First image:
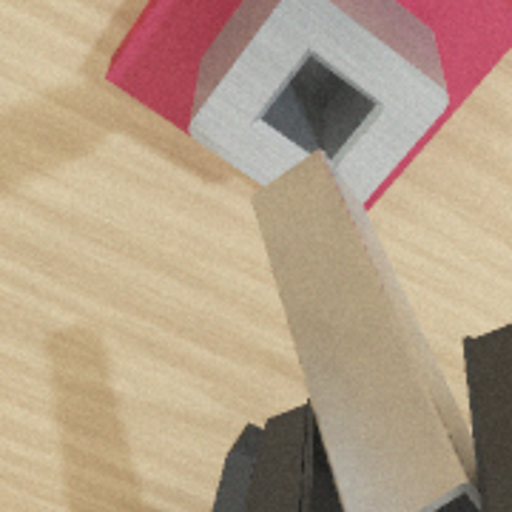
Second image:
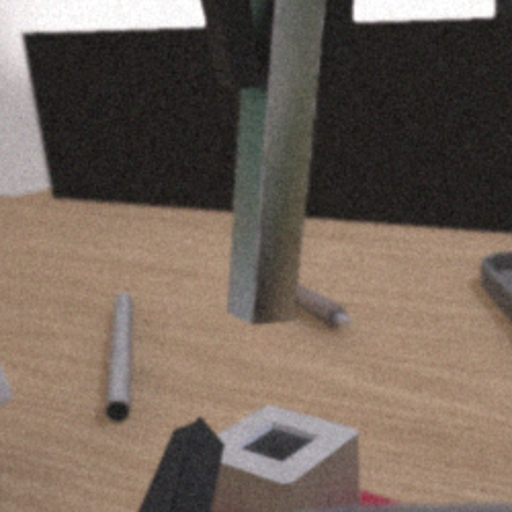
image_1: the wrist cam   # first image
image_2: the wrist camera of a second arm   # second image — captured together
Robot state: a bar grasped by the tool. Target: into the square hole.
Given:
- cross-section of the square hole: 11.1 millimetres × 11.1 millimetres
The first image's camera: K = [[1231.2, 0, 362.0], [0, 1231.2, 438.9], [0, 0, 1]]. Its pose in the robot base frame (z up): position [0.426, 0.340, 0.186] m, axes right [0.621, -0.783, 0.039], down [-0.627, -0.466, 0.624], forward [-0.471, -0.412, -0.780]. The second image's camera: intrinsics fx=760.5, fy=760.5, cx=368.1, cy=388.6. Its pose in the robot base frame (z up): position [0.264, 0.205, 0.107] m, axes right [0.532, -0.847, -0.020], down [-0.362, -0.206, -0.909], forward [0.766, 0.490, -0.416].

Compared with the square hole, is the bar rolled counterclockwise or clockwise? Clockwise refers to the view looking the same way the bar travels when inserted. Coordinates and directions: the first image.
clockwise
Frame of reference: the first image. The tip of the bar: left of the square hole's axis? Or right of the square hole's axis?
left
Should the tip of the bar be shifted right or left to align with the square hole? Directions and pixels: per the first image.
right
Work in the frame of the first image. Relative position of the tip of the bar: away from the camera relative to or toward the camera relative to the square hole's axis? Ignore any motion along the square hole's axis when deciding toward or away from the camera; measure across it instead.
toward
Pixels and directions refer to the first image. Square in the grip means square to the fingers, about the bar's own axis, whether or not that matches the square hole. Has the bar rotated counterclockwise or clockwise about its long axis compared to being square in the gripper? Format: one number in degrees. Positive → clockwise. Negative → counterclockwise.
-6.0
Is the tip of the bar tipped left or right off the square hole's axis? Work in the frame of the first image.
left
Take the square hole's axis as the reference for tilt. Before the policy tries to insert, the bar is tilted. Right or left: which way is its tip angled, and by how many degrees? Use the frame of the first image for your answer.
Left, 8.9 degrees
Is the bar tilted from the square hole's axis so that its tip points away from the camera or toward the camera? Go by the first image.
away
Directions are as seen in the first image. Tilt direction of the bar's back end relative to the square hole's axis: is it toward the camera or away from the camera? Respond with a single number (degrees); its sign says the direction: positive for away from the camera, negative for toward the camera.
-3.8
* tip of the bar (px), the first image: (308, 205)
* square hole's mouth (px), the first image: (318, 115)
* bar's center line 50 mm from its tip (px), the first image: (404, 454)
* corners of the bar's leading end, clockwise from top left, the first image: (248, 197), (320, 147), (367, 212), (297, 260)
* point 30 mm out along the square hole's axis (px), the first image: (321, 225)
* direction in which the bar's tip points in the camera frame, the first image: [-0.19, -0.56, 0.80]
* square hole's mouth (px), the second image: (277, 440)
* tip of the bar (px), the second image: (260, 315)
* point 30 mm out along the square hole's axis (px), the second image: (266, 304)
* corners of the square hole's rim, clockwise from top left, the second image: (239, 445), (273, 424), (314, 436), (281, 458)
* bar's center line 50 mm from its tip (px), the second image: (283, 38)
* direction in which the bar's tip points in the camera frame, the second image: [-0.13, 0.93, 0.34]
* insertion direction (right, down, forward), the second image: [0.02, 0.91, 0.42]
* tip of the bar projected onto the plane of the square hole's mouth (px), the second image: (270, 438)
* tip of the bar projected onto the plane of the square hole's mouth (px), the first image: (307, 107)
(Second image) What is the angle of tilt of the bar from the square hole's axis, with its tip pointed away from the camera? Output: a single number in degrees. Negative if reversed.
-3.3
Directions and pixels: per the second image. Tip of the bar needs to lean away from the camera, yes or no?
Yes
